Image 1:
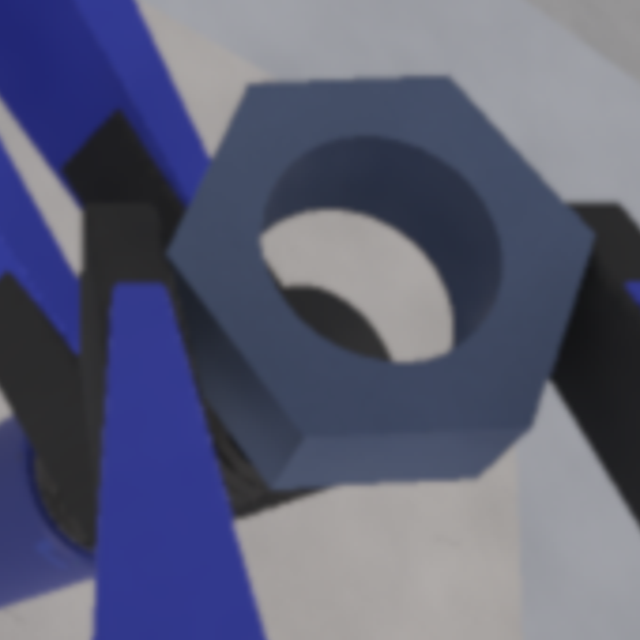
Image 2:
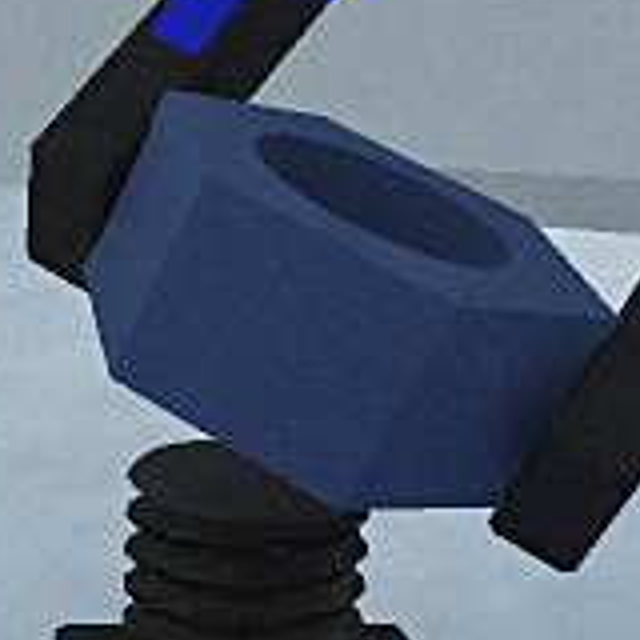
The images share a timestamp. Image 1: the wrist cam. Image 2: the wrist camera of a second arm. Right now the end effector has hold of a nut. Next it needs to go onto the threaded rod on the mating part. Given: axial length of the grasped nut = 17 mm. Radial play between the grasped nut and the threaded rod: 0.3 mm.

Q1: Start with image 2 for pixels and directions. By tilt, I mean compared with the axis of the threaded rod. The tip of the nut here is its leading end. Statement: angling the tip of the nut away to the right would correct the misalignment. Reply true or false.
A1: true
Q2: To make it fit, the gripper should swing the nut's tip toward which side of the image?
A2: Right
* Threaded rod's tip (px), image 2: [248, 469]
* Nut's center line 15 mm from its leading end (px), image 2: [369, 221]
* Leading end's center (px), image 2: [280, 385]
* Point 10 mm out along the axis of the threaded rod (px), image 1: [387, 350]
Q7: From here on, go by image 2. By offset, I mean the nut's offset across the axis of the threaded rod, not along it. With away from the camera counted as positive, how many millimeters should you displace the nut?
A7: 5 mm
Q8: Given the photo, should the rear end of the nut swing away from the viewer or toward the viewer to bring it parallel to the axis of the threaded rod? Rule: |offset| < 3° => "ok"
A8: Away
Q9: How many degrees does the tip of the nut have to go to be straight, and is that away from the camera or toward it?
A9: 9°, toward the camera
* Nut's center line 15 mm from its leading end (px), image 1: [376, 252]
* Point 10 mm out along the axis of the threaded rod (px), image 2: [254, 352]
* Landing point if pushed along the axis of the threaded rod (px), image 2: [275, 488]
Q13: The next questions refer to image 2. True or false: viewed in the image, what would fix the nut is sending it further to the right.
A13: False
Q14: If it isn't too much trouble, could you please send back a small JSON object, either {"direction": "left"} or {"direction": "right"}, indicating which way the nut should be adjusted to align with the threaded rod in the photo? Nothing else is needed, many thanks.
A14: {"direction": "left"}
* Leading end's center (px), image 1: [342, 311]
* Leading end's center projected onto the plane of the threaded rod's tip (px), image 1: [291, 336]
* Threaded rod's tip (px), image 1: [325, 377]
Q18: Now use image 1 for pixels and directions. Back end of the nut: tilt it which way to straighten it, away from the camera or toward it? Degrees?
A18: Away from the camera, 21°
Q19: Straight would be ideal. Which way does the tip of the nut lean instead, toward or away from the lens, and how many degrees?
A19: Away from the lens, 21°
